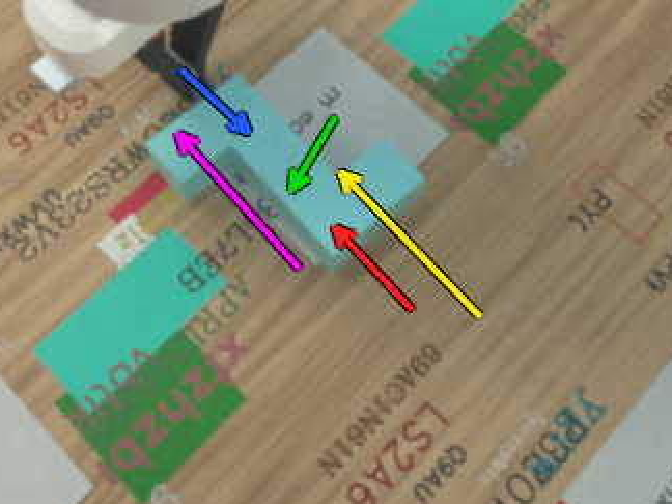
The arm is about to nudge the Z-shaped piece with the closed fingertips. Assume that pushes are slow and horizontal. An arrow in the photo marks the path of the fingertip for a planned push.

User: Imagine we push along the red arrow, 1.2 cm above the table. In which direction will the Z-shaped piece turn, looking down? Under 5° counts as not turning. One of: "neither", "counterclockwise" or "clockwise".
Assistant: neither
